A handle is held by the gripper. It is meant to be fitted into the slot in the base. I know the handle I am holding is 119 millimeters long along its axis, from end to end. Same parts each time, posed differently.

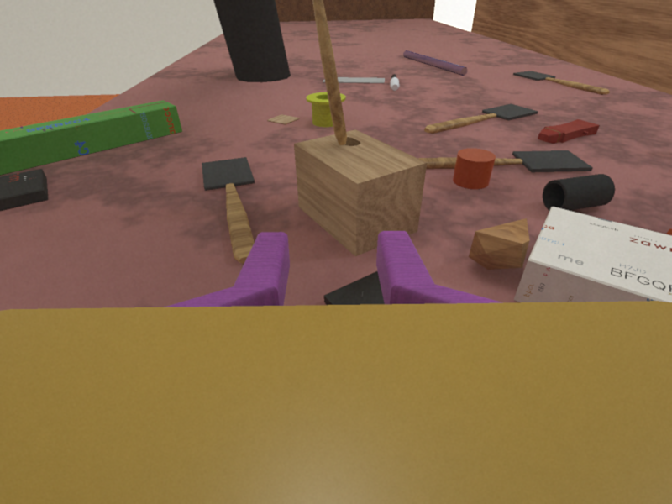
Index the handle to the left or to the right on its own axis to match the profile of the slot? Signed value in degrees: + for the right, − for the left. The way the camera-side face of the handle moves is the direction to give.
24
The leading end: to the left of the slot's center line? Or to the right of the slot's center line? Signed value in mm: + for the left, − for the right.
3
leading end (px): (342, 143)
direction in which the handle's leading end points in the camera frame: [0.18, 0.83, 0.53]
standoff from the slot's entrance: 1 mm

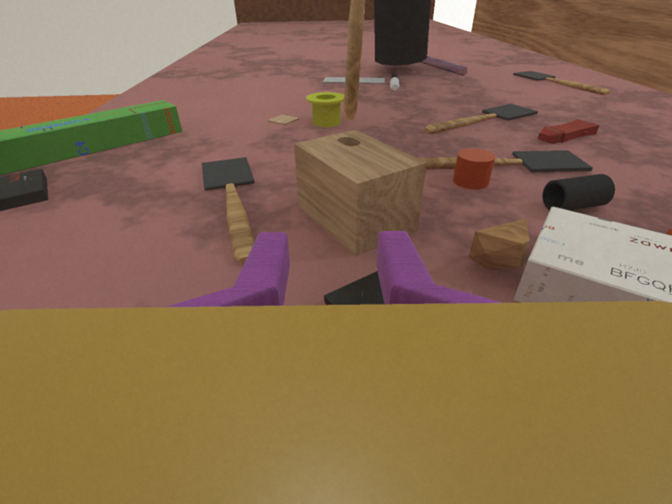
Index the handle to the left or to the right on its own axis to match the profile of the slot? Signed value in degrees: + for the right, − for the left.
21
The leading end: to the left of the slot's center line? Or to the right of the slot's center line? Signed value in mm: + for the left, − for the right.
0
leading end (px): (349, 118)
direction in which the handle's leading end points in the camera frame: [-0.05, 0.83, 0.55]
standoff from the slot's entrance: 12 mm

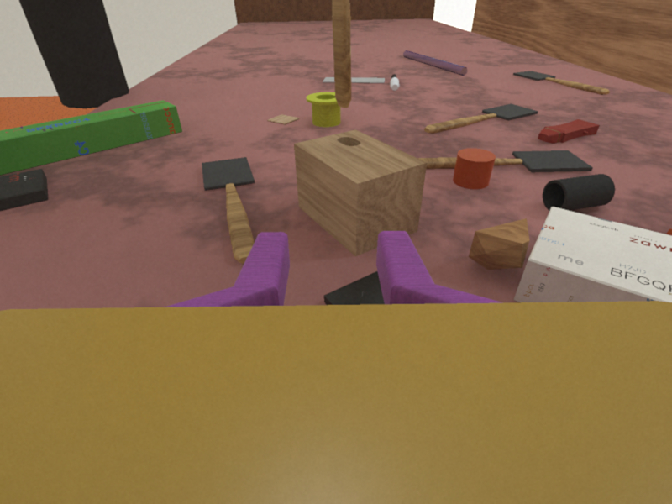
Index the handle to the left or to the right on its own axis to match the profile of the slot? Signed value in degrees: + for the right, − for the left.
-3
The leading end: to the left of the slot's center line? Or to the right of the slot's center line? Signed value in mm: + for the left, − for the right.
3
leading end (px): (343, 106)
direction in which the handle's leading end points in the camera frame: [0.04, 0.79, 0.61]
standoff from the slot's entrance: 13 mm

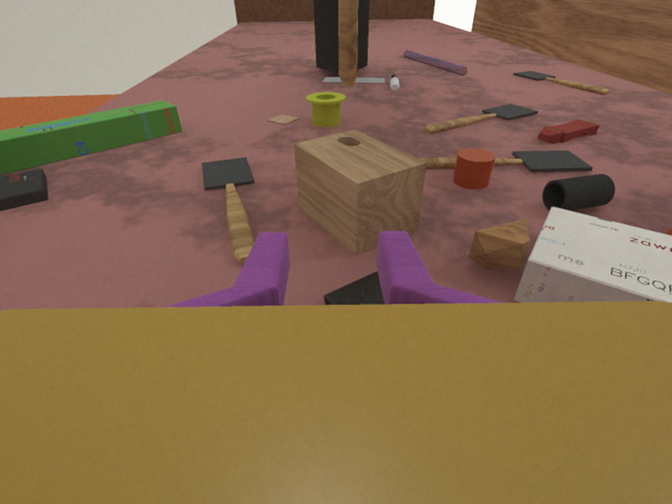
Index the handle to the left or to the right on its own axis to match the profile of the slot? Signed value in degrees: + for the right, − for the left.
0
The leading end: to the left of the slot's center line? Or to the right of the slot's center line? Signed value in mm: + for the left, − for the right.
1
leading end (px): (347, 85)
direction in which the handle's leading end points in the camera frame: [0.02, 0.81, 0.59]
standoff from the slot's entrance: 26 mm

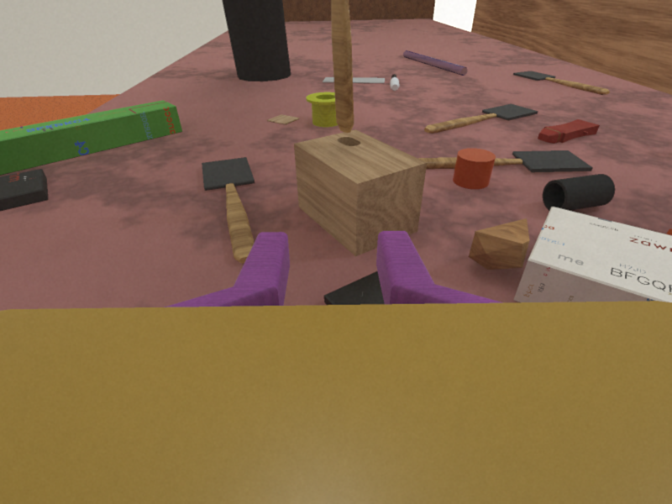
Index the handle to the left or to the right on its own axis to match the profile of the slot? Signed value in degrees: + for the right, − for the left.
-5
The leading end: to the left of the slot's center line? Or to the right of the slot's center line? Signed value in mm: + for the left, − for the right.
2
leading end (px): (345, 130)
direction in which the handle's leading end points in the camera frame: [0.06, 0.79, 0.61]
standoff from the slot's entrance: 6 mm

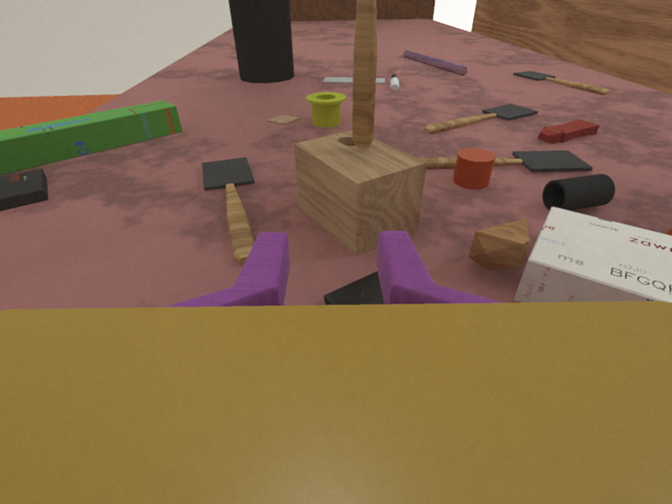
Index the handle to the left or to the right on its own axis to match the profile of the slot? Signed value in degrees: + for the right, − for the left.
-29
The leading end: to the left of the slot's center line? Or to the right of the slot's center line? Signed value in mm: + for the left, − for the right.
-7
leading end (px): (362, 147)
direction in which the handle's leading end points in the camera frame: [0.01, 0.81, 0.59]
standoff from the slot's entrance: 2 mm
